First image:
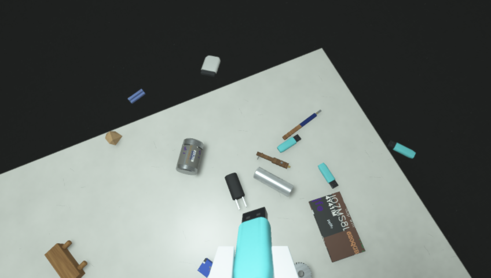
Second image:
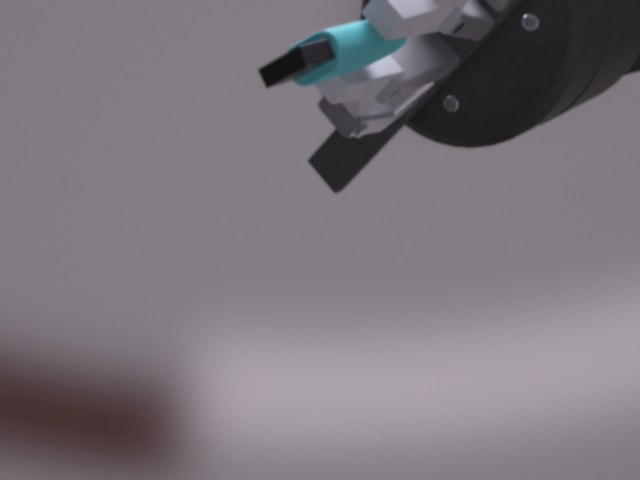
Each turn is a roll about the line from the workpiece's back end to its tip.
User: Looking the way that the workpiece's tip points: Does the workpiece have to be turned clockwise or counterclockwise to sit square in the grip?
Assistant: Clockwise

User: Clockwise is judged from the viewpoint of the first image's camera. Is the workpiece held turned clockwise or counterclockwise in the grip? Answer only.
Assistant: Counterclockwise

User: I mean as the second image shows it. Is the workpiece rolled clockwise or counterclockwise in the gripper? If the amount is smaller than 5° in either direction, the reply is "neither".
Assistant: Clockwise

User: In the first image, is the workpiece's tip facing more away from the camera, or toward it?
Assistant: Away
